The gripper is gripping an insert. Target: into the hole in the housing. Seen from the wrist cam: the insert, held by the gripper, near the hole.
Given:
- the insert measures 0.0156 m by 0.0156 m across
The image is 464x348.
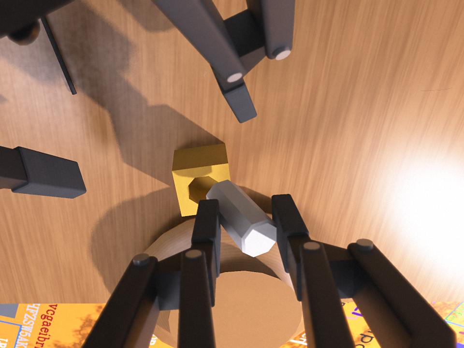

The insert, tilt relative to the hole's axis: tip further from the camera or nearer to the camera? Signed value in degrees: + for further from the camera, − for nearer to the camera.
1.4
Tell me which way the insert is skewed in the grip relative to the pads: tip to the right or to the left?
left
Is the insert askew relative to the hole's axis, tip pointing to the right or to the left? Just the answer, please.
left
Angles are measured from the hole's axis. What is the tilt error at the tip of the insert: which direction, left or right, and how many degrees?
Left, 21.0°
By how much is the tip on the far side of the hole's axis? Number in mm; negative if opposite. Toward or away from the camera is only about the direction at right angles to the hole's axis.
-3.8
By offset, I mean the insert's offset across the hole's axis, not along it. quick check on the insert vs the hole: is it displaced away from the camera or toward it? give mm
toward the camera, 3.8 mm
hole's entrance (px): [204, 190]
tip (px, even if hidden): [221, 195]
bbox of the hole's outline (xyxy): [187, 176, 221, 205]
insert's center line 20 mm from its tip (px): [241, 217]
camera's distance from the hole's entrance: 18.3 cm
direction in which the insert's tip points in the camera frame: [-0.43, -0.42, 0.80]
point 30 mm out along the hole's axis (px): [205, 229]
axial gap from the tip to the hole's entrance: 10.9 mm
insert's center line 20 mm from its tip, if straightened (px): [224, 221]
